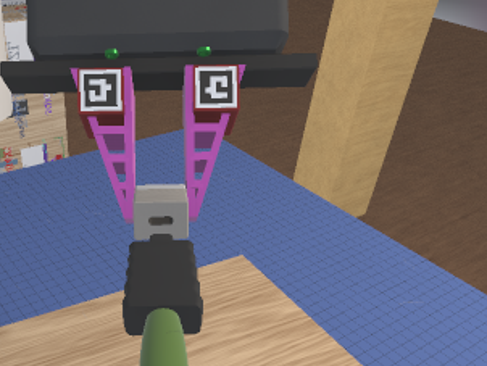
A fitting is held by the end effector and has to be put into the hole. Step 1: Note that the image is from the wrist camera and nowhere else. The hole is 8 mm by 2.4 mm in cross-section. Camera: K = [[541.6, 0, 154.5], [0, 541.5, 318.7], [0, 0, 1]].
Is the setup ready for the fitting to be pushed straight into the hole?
Yes. It's lined up and straight, so slide it straight in.
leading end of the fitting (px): (161, 236)
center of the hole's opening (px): (160, 220)
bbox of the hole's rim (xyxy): [149, 217, 171, 224]
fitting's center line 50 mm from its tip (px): (162, 303)
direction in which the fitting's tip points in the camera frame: [0.00, -0.48, 0.88]
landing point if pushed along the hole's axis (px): (160, 220)
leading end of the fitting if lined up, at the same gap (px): (161, 236)
